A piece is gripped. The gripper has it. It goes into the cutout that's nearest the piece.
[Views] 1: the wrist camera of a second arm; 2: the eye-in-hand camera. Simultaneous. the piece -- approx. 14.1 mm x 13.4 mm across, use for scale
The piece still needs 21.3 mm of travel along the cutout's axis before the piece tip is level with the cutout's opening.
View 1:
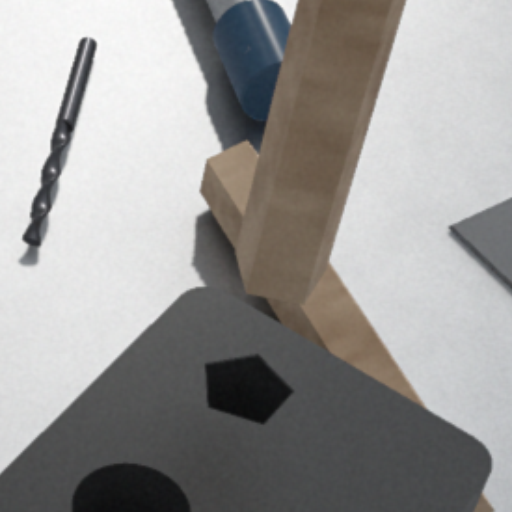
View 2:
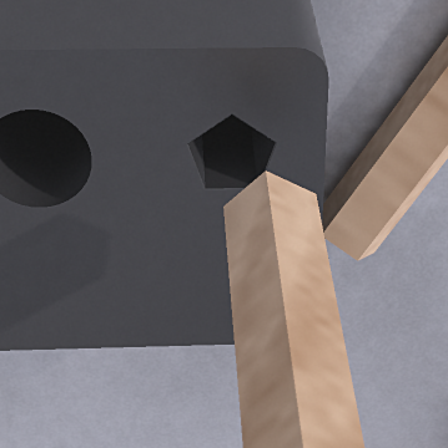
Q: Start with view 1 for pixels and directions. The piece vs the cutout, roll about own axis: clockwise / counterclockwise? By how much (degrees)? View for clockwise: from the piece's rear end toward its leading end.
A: Counterclockwise, 8 degrees
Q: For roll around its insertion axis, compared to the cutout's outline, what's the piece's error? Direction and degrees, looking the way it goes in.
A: Counterclockwise 8°
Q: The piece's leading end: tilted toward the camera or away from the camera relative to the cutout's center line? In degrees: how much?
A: 0 degrees
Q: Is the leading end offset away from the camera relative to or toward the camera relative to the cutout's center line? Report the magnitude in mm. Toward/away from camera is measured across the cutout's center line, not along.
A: Away, 5.3 mm
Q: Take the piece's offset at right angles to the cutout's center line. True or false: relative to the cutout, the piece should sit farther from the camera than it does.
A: False
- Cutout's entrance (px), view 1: (245, 387)
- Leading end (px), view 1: (279, 271)
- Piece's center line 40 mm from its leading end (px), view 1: (334, 66)
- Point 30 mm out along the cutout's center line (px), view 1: (282, 254)
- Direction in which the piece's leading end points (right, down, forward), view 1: [-0.09, 0.64, 0.77]
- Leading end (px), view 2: (271, 213)
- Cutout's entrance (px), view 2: (231, 156)
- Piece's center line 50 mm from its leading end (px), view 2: (300, 423)
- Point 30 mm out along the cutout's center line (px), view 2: (241, 254)
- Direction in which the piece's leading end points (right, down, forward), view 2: [-0.08, -0.60, 0.80]
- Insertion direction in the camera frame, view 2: [-0.08, -0.60, 0.80]
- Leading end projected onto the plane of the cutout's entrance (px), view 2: (262, 146)
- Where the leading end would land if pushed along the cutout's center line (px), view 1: (253, 364)
